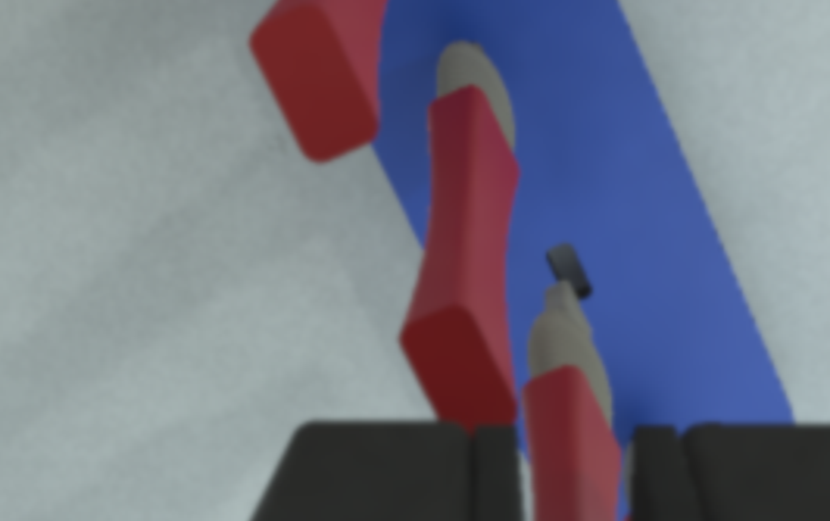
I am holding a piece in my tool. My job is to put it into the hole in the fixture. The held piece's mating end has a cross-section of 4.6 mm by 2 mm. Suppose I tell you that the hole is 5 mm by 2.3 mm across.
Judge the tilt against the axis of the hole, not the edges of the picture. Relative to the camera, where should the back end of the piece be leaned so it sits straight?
Away from the camera
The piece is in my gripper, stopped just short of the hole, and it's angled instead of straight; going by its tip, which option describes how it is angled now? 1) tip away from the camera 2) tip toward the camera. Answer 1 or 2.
1
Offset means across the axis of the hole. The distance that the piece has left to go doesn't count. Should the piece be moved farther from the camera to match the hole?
Yes
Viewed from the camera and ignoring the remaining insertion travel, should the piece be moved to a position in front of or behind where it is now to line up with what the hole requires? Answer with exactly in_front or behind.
behind
